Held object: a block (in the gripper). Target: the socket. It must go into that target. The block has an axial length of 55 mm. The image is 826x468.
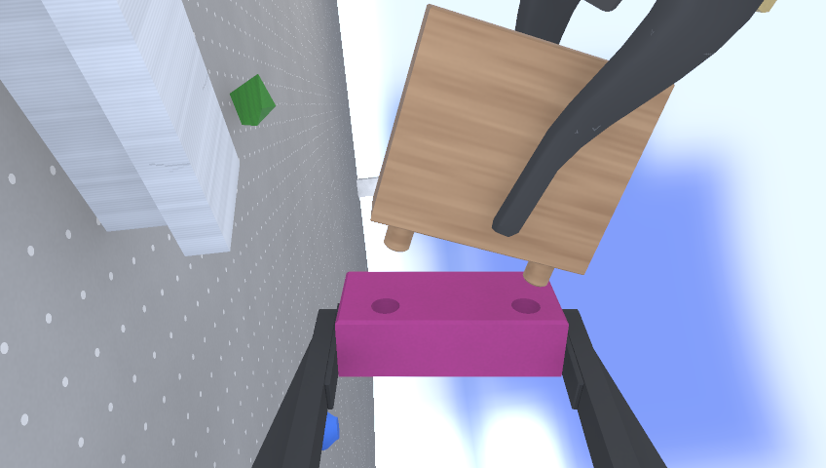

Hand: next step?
Tilt the block's rear end 16° to the left and 2° nearer to the camera, pivoting on its leading end. Move the block 0.002 m to the left. Then push it straight in.

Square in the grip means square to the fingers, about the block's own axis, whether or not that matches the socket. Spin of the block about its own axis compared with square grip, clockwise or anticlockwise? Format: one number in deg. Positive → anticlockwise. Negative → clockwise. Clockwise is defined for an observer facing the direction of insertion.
-17

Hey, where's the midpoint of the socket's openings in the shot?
(455, 305)

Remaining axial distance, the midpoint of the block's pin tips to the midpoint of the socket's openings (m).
0.013 m

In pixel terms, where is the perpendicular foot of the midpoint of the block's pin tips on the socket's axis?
(457, 263)

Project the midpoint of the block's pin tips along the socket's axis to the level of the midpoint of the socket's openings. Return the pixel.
(464, 307)

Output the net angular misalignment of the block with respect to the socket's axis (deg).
16°
